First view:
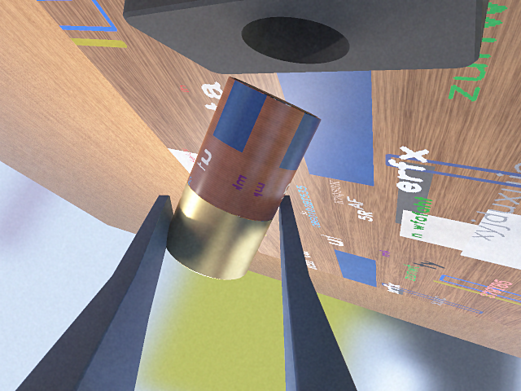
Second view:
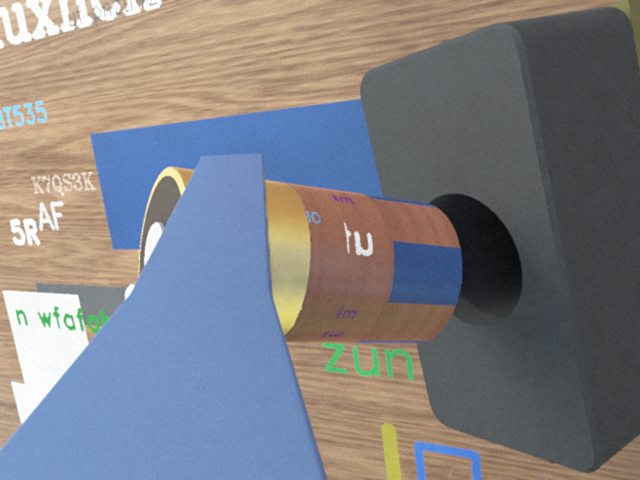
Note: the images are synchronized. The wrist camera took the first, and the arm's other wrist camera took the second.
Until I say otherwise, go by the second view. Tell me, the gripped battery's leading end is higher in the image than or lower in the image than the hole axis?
higher
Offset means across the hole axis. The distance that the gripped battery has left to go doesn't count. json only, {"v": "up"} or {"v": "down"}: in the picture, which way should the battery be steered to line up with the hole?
{"v": "down"}
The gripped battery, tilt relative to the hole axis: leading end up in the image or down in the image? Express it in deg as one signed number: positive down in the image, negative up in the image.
21
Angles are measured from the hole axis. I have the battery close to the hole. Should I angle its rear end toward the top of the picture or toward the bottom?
Bottom
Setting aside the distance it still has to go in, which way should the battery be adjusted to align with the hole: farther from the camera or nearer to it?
Farther
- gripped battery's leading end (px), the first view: [276, 97]
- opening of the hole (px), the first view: [294, 43]
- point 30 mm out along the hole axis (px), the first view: [280, 135]
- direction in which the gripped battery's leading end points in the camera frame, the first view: [0.41, -0.87, -0.27]
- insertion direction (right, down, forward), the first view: [0.15, -0.99, -0.03]
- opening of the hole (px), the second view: [464, 260]
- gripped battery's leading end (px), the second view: [415, 272]
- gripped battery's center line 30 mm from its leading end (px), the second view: [303, 263]
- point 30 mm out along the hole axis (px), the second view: [375, 299]
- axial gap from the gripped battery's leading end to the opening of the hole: 18.1 mm
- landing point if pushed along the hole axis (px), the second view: [467, 250]
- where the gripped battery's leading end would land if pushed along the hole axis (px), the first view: [284, 41]
